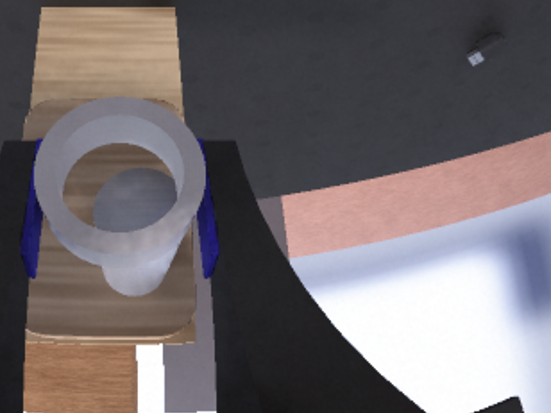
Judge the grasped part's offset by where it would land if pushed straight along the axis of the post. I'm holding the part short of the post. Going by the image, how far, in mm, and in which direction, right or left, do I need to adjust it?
4.4 mm, right
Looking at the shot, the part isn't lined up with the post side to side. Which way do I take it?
Right
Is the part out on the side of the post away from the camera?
No
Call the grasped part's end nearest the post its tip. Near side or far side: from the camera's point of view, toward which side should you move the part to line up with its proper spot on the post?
Far side
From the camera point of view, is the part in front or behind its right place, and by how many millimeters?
In front, 1.4 mm
